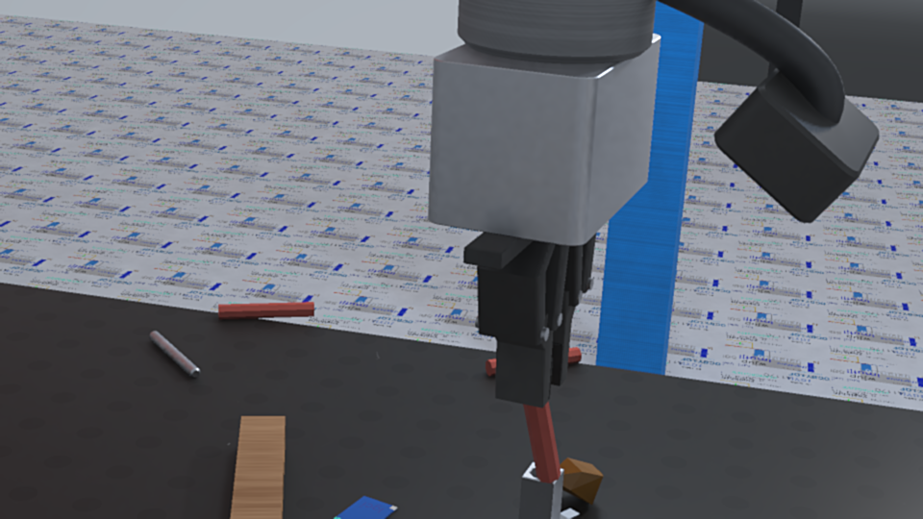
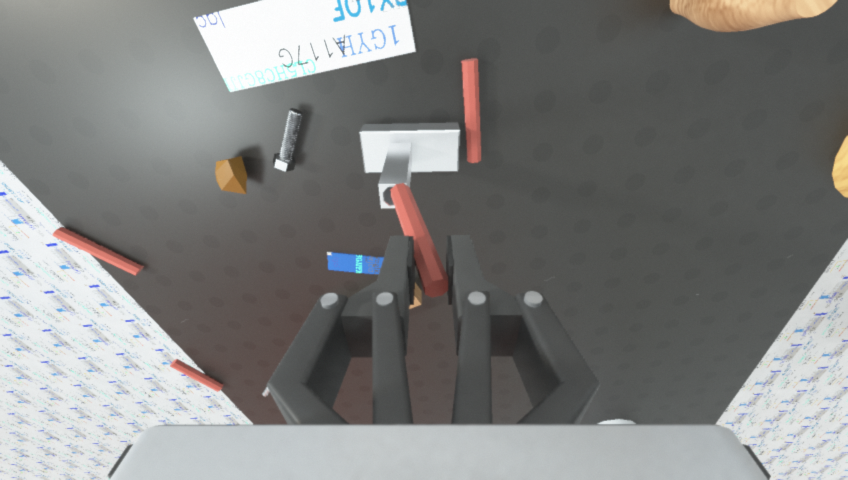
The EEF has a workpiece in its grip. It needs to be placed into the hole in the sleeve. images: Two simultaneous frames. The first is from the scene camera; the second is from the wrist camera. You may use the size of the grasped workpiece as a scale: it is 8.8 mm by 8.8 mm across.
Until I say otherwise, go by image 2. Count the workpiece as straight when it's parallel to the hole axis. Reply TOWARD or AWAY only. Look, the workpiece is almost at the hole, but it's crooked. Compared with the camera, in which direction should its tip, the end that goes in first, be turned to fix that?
AWAY

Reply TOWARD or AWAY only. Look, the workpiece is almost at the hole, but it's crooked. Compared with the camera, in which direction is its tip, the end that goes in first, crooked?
TOWARD

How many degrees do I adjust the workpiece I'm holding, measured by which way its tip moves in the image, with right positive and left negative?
17°

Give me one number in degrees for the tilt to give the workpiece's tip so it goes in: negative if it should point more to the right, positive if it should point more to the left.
-17°

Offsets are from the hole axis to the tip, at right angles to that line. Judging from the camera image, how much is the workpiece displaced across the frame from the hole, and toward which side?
3 mm toward the right

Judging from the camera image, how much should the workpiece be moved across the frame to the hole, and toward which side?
3 mm toward the left

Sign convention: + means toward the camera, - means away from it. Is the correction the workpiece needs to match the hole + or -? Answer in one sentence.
The correction is -.
